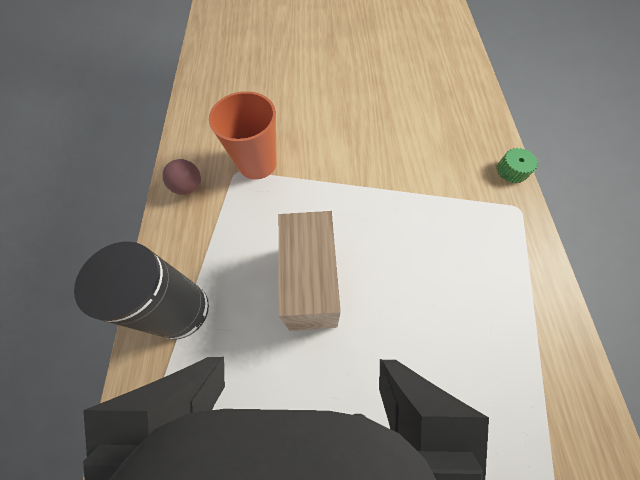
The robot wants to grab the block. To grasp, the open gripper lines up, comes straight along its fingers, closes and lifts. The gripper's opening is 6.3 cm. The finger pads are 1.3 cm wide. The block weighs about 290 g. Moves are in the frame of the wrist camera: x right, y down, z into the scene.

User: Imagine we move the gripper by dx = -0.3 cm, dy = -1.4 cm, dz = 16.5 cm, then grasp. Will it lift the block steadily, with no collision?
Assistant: Yes

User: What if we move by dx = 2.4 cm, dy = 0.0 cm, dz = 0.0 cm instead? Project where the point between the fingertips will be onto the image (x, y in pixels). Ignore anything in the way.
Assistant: [360, 373]

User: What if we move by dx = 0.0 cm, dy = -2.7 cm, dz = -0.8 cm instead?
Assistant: [300, 311]

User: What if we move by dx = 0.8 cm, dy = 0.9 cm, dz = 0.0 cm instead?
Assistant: [321, 394]

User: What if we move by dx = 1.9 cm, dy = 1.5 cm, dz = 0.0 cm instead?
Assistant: [347, 408]

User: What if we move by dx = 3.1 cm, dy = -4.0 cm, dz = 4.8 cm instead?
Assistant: [362, 265]

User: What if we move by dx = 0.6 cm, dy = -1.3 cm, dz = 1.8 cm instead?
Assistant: [317, 329]

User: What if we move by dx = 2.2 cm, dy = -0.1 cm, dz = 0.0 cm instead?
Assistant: [355, 369]
